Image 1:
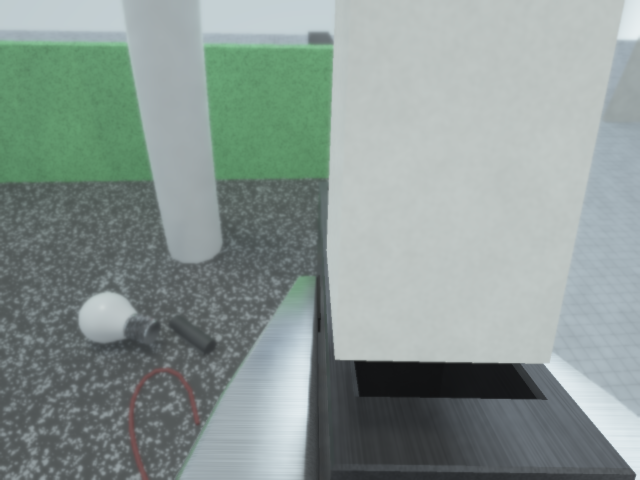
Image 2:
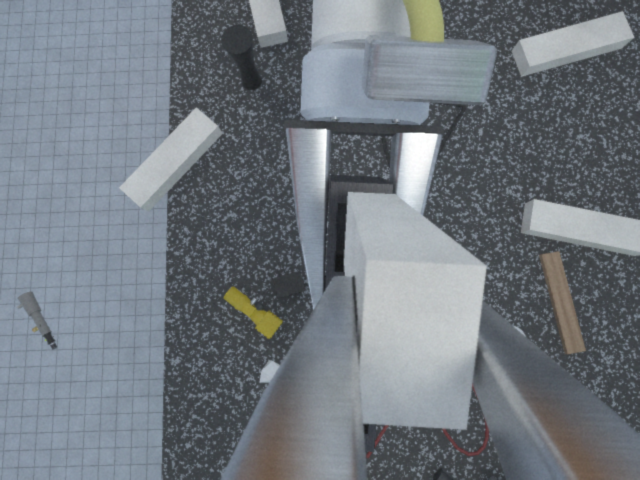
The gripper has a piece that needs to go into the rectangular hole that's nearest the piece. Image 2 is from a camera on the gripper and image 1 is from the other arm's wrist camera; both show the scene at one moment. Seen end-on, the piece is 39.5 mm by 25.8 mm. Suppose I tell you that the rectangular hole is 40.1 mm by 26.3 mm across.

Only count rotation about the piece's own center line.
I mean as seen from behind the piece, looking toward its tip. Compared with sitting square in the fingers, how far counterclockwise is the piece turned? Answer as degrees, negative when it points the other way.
0
